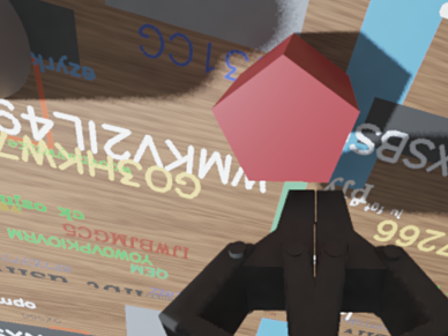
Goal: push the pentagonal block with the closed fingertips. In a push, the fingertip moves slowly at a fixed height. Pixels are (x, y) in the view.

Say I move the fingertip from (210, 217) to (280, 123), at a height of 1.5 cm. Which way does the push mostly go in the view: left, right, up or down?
up

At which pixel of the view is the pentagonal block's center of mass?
(291, 108)

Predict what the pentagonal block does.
It slides along with almost no turn.
